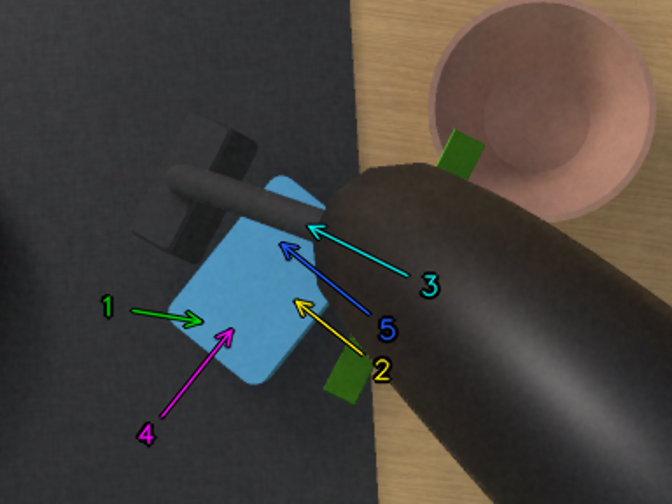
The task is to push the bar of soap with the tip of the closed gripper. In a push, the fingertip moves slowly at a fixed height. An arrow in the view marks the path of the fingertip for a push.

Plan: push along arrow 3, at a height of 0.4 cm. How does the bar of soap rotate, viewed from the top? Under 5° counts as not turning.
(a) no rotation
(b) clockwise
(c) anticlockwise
c
